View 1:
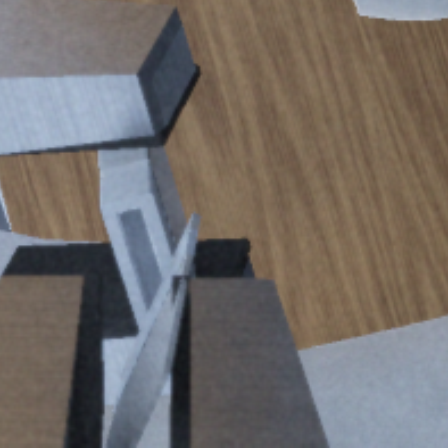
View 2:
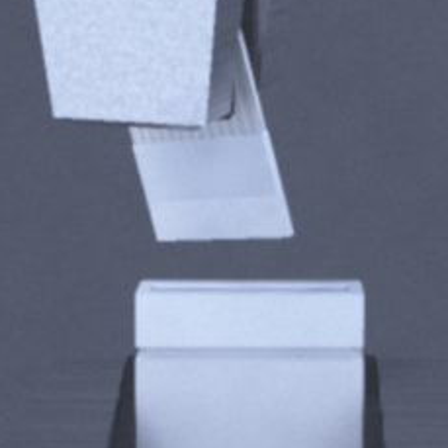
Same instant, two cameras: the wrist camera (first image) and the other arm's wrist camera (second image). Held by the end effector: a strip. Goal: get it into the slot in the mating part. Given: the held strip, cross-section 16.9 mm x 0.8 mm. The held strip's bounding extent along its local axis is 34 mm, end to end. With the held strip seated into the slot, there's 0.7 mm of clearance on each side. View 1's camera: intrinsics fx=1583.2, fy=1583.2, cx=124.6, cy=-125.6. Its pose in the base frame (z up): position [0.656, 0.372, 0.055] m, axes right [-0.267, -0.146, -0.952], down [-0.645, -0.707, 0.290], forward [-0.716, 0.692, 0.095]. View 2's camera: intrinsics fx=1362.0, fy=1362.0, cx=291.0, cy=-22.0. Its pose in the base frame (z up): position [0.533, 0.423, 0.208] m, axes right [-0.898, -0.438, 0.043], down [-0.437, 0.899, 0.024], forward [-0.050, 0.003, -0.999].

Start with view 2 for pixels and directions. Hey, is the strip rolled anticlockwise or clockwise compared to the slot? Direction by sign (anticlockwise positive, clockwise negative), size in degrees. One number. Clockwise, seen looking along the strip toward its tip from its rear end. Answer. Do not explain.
-37.5
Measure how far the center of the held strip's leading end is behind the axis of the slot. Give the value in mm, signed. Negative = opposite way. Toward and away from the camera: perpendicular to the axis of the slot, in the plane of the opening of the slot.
+1
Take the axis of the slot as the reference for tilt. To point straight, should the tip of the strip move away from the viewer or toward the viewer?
toward
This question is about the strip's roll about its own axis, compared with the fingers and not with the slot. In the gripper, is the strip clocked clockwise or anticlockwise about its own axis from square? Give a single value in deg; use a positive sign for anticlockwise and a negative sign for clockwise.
-23.0
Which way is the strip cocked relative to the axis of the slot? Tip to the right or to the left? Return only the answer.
Right
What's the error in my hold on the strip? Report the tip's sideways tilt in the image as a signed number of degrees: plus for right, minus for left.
14.2°
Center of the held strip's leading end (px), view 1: (162, 291)
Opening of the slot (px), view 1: (153, 288)
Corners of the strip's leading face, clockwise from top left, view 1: (193, 212), (201, 215), (132, 368), (124, 364)
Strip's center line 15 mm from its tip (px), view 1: (146, 360)
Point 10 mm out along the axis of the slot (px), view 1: (158, 352)
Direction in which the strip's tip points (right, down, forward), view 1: [0.11, -0.14, 0.98]
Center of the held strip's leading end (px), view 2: (223, 237)
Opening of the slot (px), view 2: (250, 287)
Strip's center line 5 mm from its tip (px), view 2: (210, 187)
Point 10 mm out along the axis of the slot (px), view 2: (250, 182)
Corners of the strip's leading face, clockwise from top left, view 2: (157, 240), (163, 237), (293, 233), (288, 237)
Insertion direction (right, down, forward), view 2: [0.00, 1.00, 0.01]
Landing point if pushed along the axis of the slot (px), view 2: (223, 284)
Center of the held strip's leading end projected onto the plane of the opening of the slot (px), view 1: (160, 263)
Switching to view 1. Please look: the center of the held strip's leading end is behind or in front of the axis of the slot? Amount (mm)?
In front, 3 mm
